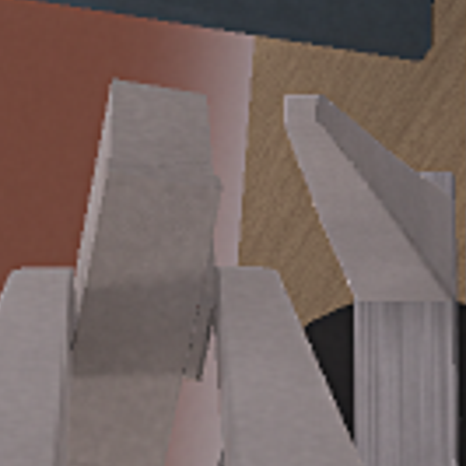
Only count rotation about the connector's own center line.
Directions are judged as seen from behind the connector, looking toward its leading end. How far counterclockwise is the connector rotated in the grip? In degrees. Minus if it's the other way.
-11
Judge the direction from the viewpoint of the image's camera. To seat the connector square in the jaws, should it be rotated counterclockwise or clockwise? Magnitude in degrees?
Counterclockwise, 11°
